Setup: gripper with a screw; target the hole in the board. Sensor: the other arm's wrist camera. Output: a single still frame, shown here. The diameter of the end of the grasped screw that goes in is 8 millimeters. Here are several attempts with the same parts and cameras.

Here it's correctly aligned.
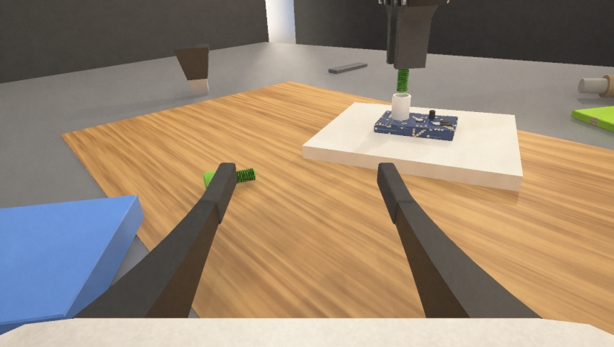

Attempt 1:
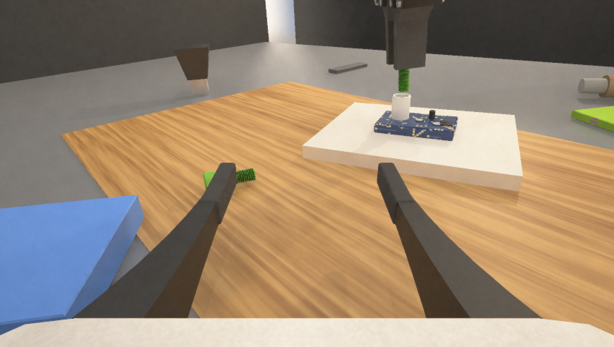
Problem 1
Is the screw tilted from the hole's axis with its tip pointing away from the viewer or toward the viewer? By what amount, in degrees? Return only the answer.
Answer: Away, 1 deg
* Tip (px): [403, 90]
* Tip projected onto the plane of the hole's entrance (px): [403, 94]

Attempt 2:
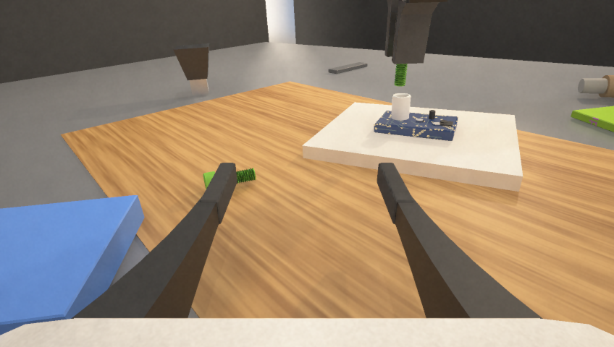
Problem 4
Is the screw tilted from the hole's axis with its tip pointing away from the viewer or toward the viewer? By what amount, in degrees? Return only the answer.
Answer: Away, 4 deg
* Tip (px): [399, 84]
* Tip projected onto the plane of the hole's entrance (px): [398, 95]

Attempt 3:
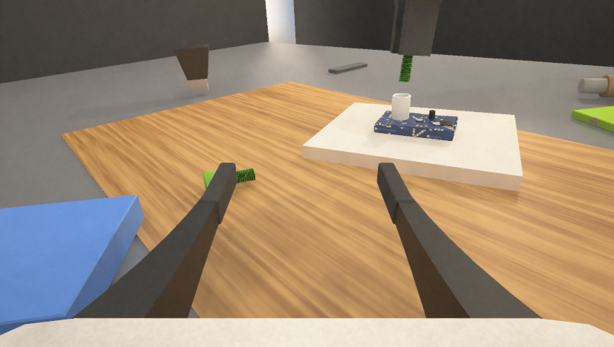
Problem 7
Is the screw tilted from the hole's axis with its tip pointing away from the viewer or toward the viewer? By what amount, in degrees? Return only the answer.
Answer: Toward, 6 deg
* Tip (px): [404, 81]
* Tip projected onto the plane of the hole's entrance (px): [403, 96]

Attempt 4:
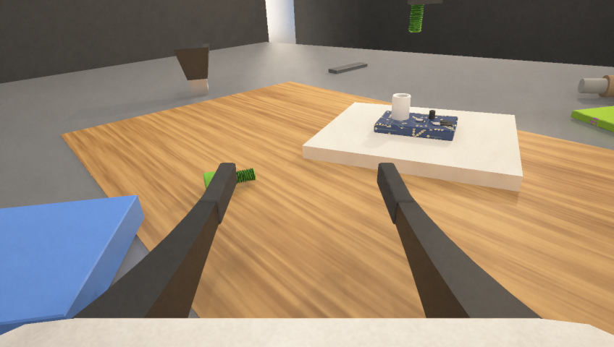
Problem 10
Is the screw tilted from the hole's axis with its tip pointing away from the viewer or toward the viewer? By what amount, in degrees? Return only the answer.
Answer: Away, 7 deg
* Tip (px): [414, 31]
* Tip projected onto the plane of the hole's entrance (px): [409, 96]

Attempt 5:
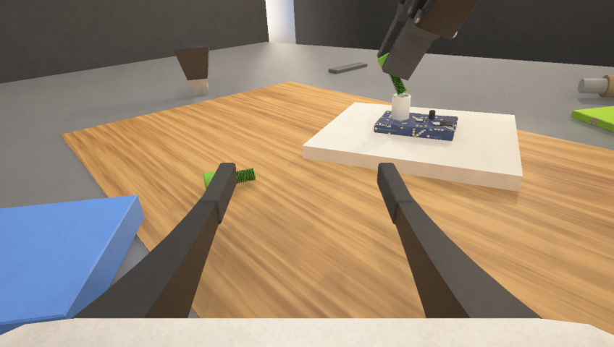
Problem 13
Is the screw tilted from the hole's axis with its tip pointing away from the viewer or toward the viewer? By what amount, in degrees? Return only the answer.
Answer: Toward, 10 deg
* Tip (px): [402, 93]
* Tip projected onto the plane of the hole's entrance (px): [402, 95]

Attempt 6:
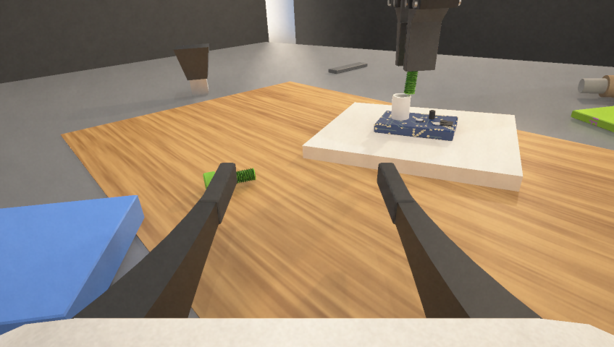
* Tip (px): [409, 93]
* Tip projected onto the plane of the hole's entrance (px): [408, 95]

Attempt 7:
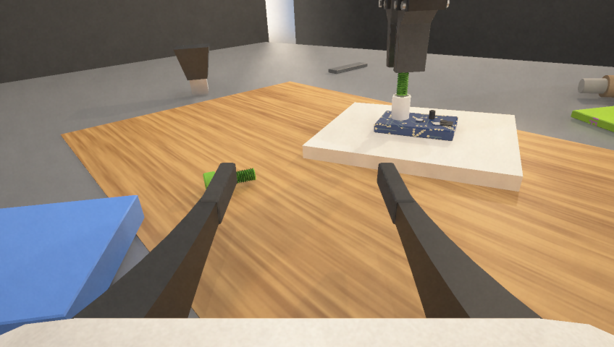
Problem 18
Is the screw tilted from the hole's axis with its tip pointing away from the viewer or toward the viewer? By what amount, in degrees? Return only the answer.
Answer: 0 deg
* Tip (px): [401, 94]
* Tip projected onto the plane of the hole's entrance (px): [401, 95]
